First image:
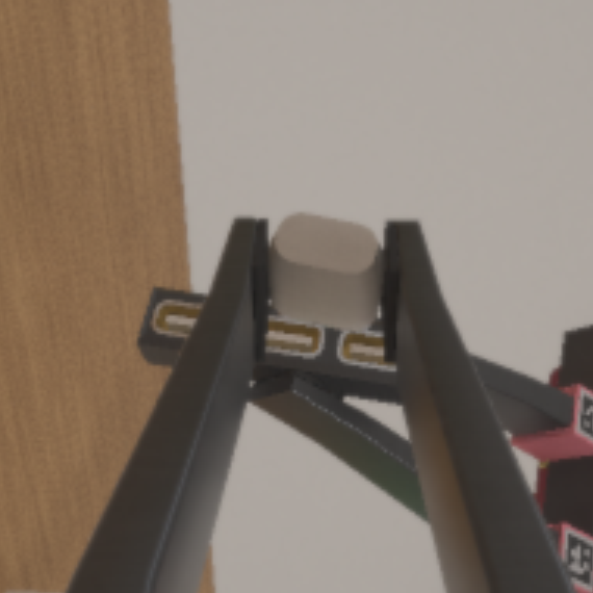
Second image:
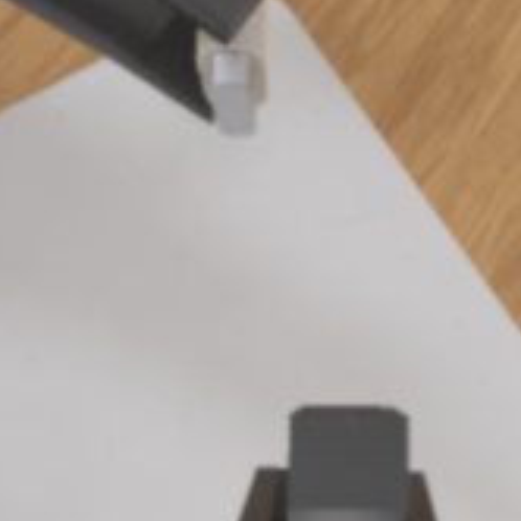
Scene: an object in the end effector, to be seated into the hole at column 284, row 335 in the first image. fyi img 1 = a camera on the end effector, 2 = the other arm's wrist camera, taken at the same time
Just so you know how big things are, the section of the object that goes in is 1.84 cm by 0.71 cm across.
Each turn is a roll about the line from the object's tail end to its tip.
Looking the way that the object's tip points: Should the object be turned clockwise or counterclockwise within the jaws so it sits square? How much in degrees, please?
counterclockwise, 12°

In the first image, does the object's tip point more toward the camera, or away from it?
away

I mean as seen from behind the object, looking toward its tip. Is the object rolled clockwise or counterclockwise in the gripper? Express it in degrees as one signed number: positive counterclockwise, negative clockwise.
-12

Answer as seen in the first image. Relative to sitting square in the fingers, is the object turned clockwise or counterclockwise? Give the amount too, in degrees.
clockwise, 12°
